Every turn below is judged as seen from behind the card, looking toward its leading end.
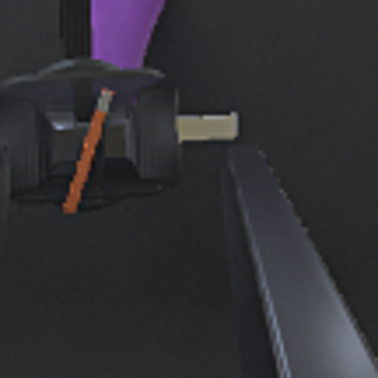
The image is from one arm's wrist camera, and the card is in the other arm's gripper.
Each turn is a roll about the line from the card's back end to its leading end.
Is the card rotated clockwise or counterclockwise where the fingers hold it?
Counterclockwise
